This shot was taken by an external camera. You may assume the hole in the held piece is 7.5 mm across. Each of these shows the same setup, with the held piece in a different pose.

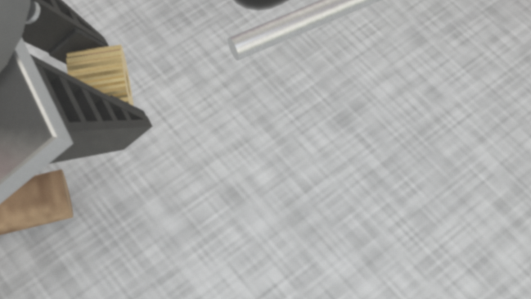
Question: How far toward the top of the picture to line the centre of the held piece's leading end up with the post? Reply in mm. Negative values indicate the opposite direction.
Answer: -2.5
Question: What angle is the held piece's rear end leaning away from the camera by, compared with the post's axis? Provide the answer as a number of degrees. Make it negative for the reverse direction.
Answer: 11
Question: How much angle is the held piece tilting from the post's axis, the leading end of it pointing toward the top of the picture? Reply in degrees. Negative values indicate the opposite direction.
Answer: -14
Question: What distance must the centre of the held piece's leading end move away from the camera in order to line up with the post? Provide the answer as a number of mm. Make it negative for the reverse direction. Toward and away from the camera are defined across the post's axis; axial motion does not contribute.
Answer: -3.3
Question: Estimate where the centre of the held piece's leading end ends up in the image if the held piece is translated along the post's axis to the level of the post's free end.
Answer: (227, 42)

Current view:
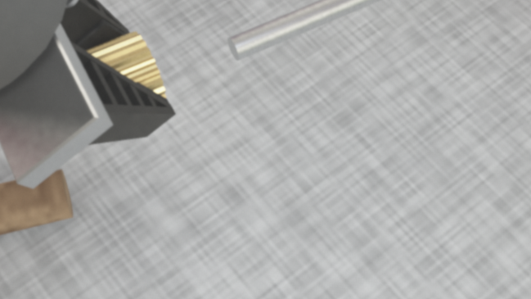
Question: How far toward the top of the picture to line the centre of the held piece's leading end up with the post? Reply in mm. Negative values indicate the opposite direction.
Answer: -4.3
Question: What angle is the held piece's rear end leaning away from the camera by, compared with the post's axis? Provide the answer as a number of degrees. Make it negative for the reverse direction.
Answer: -2
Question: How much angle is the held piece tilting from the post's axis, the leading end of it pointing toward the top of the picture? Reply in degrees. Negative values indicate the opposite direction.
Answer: 0
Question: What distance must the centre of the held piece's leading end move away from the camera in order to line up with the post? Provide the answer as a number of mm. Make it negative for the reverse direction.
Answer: -5.3
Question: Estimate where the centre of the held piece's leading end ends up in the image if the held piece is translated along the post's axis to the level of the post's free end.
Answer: (223, 37)

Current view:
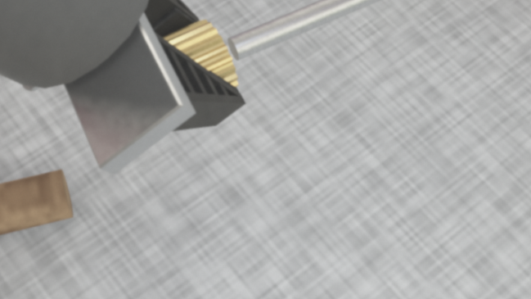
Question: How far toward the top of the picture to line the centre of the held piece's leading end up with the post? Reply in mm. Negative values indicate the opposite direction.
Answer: 0.0
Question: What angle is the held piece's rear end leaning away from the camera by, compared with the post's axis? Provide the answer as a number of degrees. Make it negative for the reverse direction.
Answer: -1
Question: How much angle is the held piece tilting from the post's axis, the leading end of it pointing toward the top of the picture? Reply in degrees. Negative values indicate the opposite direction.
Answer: 2
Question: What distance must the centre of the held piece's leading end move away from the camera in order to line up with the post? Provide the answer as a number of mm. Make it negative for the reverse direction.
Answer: 0.0
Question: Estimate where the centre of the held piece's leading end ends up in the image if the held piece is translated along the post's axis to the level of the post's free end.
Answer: (233, 49)
